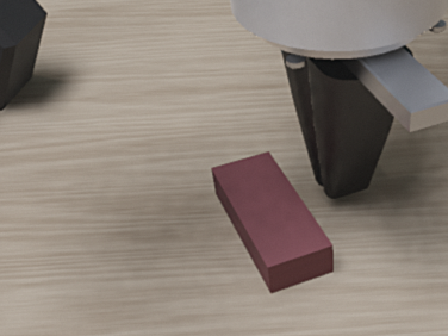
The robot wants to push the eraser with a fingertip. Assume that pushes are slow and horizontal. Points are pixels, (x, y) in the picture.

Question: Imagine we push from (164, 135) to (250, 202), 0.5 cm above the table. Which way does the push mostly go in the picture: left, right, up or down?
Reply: right

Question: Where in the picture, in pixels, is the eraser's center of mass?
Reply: (269, 217)

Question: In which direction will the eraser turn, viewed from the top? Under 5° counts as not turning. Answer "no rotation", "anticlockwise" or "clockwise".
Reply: no rotation
